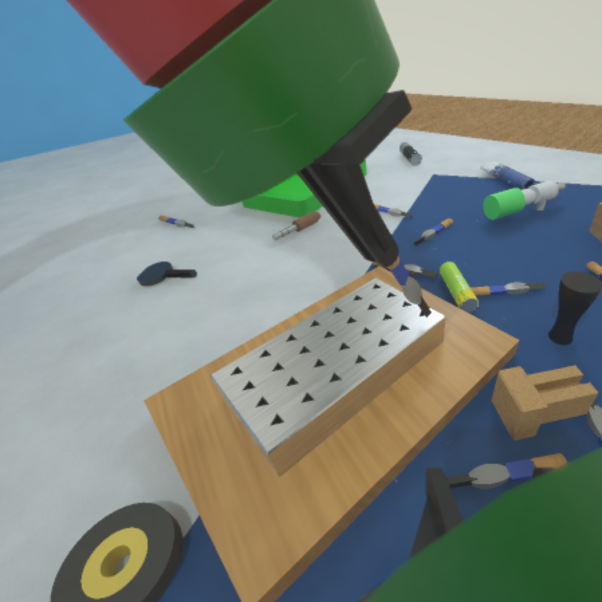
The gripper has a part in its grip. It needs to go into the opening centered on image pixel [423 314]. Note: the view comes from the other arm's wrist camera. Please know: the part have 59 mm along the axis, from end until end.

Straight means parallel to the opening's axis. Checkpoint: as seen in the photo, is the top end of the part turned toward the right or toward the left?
left
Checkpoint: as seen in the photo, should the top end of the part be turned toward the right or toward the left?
right
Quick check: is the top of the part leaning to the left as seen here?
Yes.
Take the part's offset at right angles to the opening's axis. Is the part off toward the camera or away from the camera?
toward the camera
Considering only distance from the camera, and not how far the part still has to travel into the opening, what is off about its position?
It is too close to the camera
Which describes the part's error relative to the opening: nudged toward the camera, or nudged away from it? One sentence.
It's nudged toward the camera.
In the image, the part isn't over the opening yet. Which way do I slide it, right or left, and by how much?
Left, 2.8 mm
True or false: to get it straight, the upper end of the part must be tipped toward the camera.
False
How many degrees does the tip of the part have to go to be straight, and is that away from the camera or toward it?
12°, toward the camera
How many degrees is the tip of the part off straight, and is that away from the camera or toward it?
12°, away from the camera
